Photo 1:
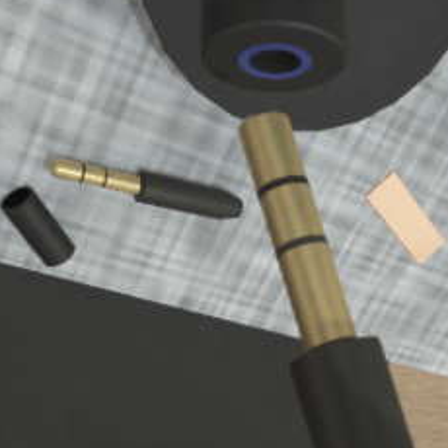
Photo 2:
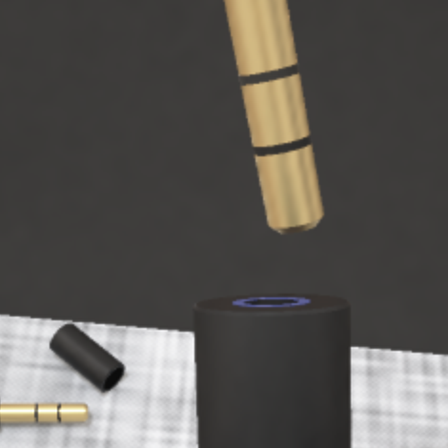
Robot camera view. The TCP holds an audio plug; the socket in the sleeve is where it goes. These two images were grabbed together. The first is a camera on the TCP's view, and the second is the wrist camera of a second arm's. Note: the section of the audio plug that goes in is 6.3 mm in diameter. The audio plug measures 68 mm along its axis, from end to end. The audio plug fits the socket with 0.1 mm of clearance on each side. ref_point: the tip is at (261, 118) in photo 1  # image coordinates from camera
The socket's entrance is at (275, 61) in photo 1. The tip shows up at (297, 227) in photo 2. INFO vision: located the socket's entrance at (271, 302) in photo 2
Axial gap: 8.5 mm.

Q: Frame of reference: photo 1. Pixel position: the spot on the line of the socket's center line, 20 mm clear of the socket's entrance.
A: (279, 218)

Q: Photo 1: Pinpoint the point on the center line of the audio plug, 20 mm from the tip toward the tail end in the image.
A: (309, 273)

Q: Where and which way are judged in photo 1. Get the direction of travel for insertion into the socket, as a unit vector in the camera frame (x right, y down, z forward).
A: [-0.04, -0.99, 0.10]

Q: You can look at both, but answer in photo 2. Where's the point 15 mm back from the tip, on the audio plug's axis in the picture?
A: (272, 92)

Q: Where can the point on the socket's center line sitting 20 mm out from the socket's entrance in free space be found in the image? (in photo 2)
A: (267, 124)

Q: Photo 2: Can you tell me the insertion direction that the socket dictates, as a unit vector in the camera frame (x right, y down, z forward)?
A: [0.03, 0.98, 0.18]

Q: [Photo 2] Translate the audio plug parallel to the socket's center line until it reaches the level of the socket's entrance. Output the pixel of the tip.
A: (298, 302)

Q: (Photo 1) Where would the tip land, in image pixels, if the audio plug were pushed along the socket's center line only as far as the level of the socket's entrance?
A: (259, 51)

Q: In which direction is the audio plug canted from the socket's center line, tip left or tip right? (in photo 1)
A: left

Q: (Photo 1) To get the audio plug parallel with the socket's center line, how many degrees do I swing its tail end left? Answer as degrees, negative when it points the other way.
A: 15

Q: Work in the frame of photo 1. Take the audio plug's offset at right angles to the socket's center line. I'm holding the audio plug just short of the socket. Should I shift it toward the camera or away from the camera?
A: I should shift it away from the camera.

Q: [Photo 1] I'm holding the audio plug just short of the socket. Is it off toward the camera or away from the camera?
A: It's off toward the camera.

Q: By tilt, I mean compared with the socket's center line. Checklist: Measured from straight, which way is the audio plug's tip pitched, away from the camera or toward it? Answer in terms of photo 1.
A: The tip is pitched 3° away from the camera.

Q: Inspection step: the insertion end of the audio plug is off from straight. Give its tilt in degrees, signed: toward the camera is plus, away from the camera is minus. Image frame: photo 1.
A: -3°

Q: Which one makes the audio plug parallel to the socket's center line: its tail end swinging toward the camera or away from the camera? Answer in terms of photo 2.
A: away

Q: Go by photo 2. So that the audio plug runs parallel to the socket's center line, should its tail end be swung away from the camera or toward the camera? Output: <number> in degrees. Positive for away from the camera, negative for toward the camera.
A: 12

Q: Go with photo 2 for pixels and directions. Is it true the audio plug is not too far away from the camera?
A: Yes

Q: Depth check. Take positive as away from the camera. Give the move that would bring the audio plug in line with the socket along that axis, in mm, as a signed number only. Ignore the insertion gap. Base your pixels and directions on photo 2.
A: +0.8
